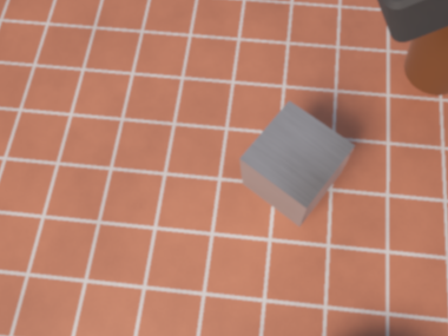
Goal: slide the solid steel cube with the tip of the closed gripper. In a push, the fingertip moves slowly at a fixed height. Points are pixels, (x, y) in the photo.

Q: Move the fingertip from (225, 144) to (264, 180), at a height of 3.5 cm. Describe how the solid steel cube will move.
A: It slides, and turns counterclockwise by about 35° (seen from above).
